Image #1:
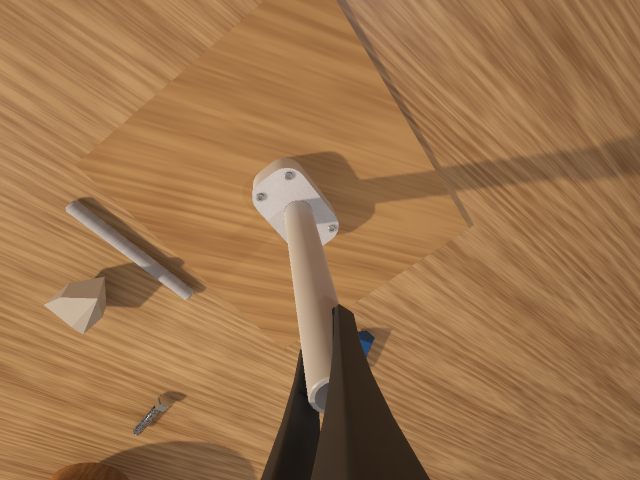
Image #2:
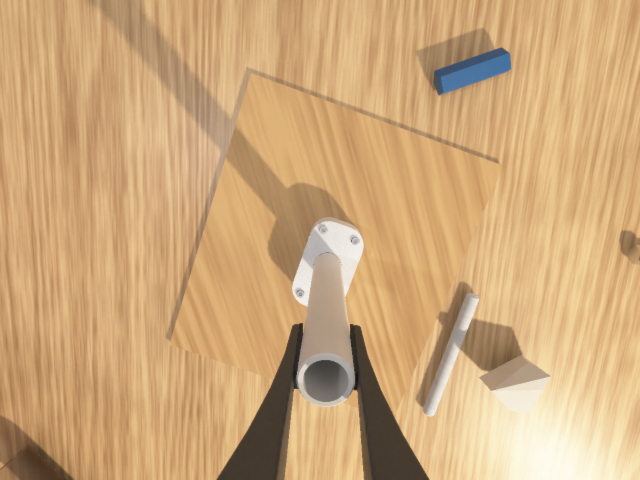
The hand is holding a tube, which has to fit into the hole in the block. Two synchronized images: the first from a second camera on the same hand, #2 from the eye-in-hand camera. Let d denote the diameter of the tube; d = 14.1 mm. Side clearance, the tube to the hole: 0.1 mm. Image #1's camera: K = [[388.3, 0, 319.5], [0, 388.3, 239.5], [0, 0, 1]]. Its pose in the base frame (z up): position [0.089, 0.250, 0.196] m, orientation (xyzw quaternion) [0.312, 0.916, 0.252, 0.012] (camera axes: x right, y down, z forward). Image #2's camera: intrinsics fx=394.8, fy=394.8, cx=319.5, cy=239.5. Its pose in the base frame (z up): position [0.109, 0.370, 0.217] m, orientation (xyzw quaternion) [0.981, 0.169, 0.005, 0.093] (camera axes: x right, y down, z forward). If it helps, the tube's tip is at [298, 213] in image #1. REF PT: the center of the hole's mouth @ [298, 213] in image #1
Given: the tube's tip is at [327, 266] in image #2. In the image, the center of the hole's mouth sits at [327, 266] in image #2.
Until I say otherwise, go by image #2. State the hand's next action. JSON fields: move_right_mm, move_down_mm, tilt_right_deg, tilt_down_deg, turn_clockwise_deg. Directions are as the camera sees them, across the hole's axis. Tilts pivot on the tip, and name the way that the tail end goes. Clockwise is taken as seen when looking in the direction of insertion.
{"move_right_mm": 0.0, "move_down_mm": 0.0, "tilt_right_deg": 0, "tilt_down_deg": 0, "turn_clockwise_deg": 0}
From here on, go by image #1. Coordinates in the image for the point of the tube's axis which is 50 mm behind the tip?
[309, 267]
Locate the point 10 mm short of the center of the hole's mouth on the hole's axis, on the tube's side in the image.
[300, 222]
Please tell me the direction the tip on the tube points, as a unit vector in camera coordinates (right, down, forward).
[-0.13, -0.47, 0.87]
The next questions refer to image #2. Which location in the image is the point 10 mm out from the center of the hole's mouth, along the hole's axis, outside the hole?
[327, 271]
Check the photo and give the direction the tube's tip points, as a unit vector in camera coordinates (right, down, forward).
[0.02, -0.18, 0.98]
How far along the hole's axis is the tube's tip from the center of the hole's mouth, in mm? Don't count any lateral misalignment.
0 mm
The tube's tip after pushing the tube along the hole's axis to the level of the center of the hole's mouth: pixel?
[327, 266]
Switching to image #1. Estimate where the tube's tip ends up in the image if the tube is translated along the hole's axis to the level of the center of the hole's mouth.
[298, 213]
